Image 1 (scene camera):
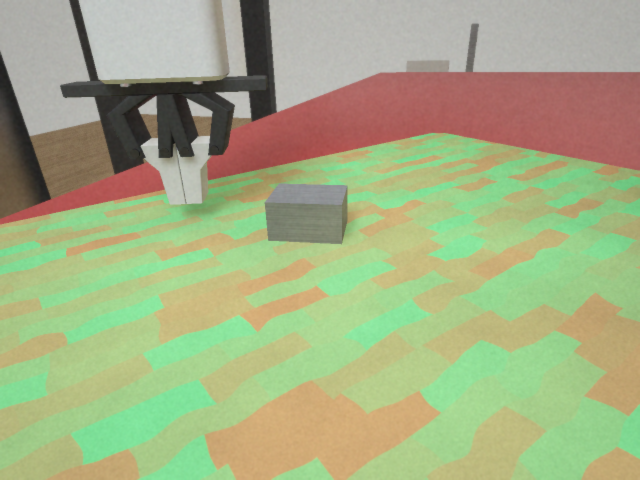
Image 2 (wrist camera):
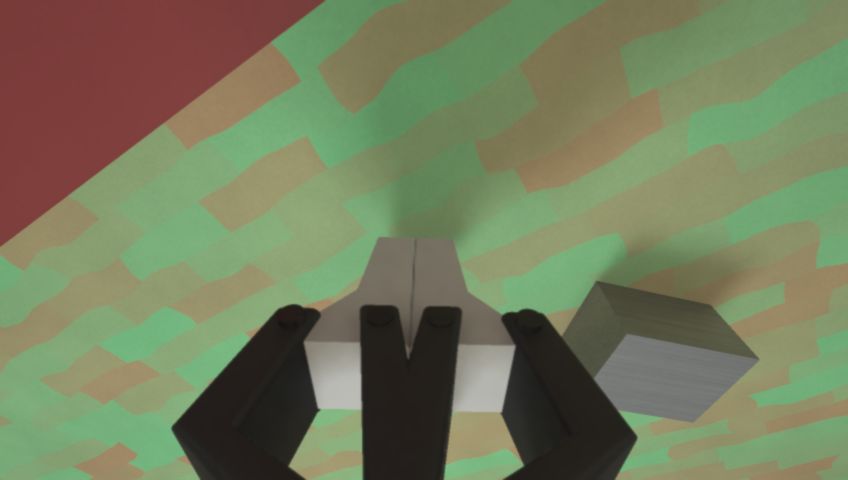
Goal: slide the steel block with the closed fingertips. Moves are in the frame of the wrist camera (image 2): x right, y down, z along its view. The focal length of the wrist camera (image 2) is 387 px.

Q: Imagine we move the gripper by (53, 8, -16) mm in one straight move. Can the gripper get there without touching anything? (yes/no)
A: yes
